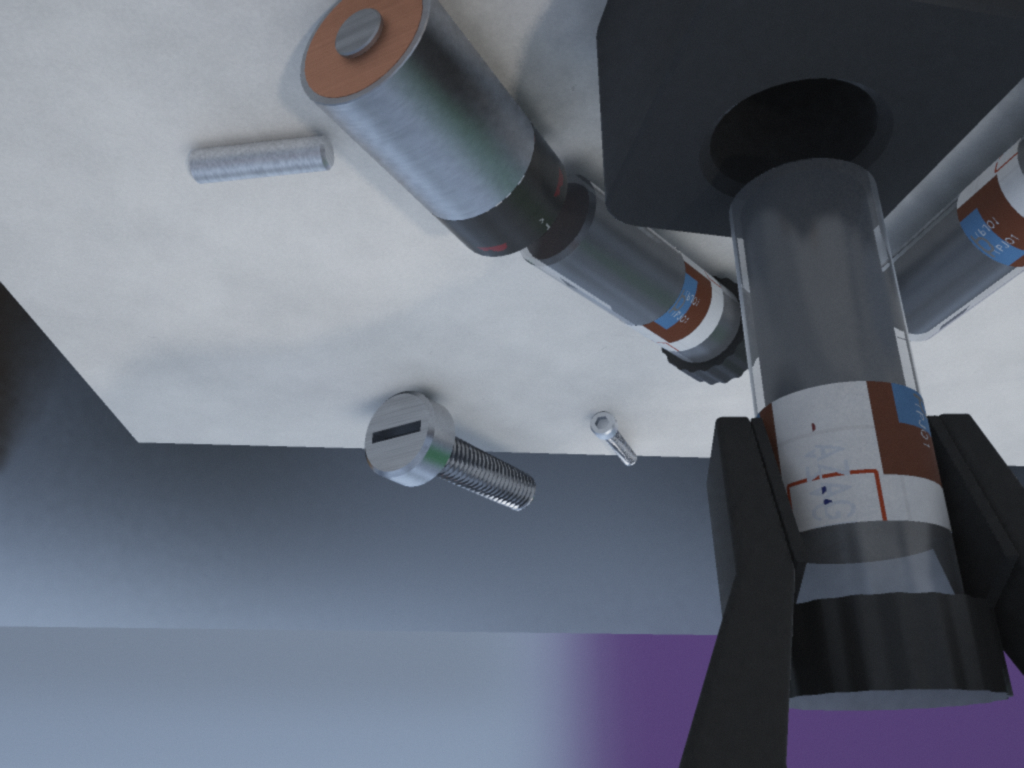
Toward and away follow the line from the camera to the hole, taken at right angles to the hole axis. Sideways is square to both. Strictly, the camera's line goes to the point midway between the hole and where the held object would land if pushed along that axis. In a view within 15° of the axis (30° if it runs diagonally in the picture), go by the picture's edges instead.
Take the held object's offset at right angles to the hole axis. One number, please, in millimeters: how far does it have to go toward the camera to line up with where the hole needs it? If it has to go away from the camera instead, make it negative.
+7 mm
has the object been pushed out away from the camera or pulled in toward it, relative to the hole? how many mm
pushed out away from the camera, 7 mm
